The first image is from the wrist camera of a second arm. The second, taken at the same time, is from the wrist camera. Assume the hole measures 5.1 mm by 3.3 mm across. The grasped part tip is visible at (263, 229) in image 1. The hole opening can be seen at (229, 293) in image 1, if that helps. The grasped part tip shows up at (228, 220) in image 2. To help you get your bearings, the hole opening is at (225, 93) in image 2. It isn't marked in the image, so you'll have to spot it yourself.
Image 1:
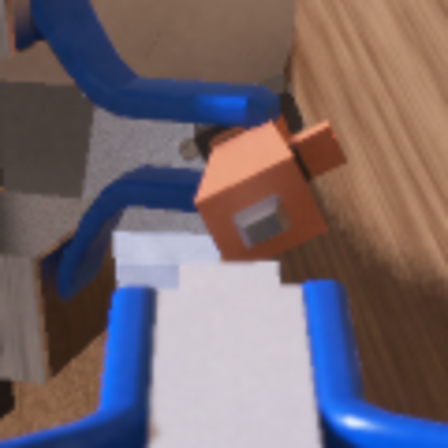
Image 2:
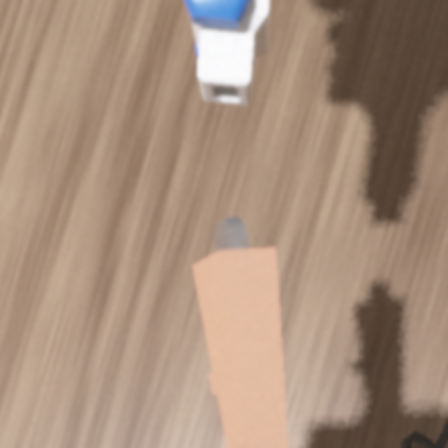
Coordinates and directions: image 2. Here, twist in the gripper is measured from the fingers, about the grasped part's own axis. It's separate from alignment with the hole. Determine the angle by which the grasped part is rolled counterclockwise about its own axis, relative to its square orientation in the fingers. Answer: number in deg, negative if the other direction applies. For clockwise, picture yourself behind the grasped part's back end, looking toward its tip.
-24.0
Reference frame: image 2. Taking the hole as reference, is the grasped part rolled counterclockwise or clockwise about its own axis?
clockwise
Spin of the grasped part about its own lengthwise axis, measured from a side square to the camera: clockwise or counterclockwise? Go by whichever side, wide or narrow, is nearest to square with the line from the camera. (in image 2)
clockwise
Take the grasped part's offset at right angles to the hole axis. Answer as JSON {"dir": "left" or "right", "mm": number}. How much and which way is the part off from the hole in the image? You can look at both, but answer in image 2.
{"dir": "right", "mm": 1.6}
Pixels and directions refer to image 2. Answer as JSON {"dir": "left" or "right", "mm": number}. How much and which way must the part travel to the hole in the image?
{"dir": "left", "mm": 1.6}
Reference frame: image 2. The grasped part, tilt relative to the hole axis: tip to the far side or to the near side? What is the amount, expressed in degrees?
far side, 1.2 degrees
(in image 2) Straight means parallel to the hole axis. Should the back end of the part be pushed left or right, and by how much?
Left, 12.4°
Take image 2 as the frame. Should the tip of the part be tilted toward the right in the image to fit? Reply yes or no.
yes
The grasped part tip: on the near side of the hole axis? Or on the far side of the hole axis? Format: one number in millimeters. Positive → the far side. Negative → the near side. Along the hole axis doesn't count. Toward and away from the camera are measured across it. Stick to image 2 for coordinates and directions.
3.1
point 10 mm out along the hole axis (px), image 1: (228, 238)
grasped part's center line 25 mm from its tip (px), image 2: (252, 408)
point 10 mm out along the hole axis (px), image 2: (218, 178)
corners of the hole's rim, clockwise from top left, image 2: (210, 84), (237, 87), (239, 102), (213, 99)
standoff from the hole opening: 14.3 mm
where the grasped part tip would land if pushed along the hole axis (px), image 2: (237, 103)
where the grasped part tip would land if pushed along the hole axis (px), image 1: (269, 306)
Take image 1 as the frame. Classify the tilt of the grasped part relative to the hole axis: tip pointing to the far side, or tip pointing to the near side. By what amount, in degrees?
near side, 12.5 degrees
